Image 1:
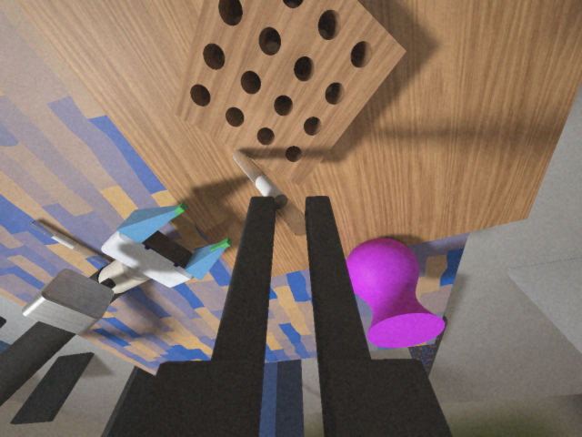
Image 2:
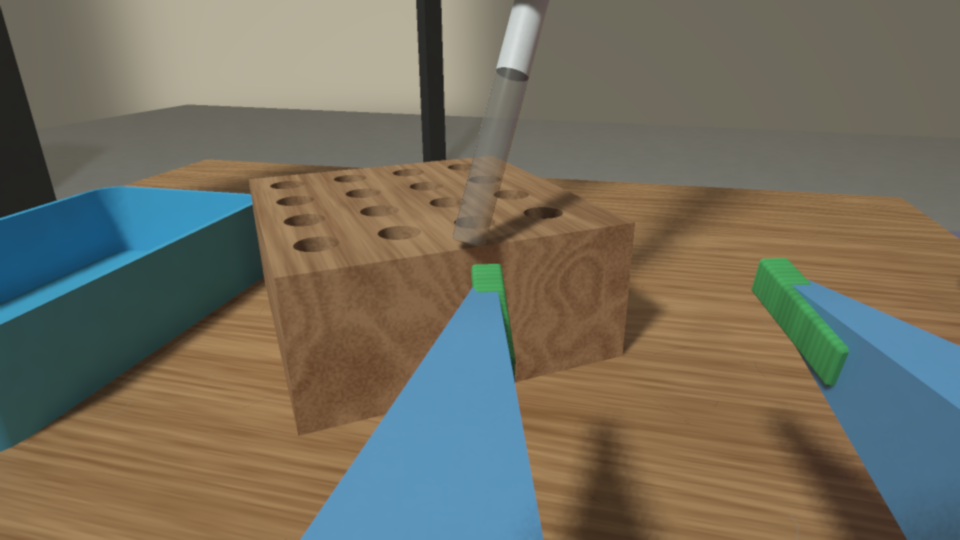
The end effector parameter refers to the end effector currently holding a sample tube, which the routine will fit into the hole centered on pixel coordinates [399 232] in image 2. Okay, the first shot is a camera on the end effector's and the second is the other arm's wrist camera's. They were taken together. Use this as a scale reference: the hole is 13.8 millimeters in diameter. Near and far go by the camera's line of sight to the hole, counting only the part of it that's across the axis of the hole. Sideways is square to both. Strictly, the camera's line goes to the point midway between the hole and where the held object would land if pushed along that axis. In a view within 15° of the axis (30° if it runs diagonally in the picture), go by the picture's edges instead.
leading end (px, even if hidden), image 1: [238, 154]
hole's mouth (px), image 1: [234, 117]
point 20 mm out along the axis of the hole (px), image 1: [229, 125]
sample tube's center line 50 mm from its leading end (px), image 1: [261, 181]
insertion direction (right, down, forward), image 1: [-0.01, -0.62, 0.78]
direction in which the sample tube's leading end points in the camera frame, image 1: [-0.47, -0.55, 0.69]
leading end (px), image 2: [467, 243]
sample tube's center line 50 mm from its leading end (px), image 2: [511, 78]
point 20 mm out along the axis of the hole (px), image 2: [395, 170]
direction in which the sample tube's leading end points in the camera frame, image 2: [-0.25, 0.97, -0.02]
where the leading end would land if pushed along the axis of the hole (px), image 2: [468, 250]
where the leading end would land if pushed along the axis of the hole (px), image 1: [238, 153]
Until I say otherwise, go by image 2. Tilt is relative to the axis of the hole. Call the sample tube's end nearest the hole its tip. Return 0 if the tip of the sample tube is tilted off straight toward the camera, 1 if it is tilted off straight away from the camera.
0
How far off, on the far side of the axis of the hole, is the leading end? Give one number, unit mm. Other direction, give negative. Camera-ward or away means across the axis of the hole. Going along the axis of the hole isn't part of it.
-18.6
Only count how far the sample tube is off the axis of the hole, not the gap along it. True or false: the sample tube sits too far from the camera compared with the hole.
False
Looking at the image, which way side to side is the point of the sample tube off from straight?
Left
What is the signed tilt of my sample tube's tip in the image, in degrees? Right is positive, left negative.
-17.1°
